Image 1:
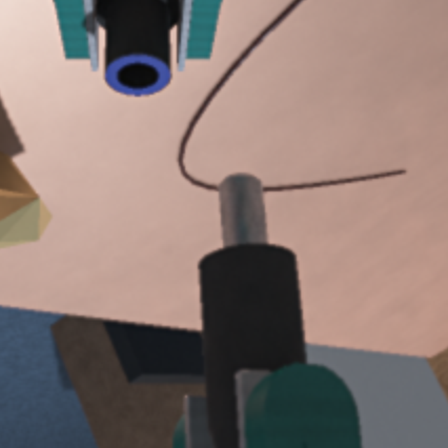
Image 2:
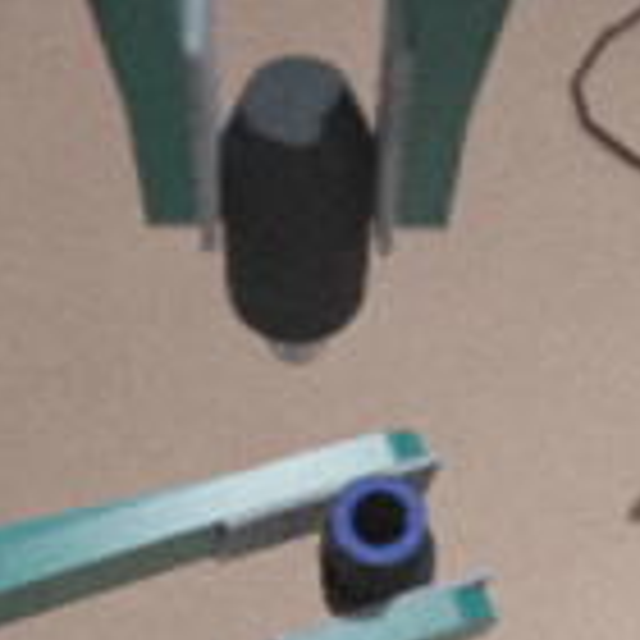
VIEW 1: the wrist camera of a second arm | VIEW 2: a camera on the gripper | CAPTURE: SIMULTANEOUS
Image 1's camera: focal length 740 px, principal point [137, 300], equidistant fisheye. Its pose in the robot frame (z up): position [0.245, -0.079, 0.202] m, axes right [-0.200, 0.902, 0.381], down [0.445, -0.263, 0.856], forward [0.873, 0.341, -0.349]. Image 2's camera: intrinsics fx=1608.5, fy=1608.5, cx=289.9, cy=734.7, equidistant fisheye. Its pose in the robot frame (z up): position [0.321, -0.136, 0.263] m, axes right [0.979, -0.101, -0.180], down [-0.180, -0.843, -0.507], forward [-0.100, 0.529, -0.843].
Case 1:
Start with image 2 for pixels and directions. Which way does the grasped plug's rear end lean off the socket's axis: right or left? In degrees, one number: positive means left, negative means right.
-2
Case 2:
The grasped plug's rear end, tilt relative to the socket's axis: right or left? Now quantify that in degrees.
Right, 2°
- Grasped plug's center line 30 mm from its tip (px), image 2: [297, 157]
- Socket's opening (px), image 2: [379, 518]
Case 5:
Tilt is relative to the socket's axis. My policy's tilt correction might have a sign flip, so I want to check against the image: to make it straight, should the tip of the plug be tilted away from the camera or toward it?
The tip should be tilted away from the camera.
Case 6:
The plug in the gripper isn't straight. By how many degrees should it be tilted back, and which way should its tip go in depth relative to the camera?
3°, tip away from the camera
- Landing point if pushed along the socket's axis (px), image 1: [229, 62]
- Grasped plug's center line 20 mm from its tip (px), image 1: [253, 335]
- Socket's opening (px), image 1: [137, 75]
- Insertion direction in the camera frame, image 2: [0.04, 0.17, 0.98]
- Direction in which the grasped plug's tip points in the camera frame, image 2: [0.00, 0.22, 0.98]
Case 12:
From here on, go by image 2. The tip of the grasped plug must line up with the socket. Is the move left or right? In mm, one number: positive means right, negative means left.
7.2
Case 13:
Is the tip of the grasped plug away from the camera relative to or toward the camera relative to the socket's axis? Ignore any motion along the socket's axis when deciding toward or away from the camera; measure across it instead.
Away
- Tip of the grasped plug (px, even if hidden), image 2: [296, 341]
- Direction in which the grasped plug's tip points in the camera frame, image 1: [-0.03, -0.95, 0.32]
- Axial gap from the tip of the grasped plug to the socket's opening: 18.9 mm
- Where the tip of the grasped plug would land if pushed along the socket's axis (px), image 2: [303, 418]
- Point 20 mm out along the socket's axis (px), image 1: [137, 199]
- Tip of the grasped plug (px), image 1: [239, 179]
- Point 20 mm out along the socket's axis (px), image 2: [382, 448]
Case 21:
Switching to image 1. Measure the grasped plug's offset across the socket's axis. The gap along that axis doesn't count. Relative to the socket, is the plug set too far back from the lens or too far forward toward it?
Too far forward toward the lens, 2.2 mm.
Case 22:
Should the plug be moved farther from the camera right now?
Yes
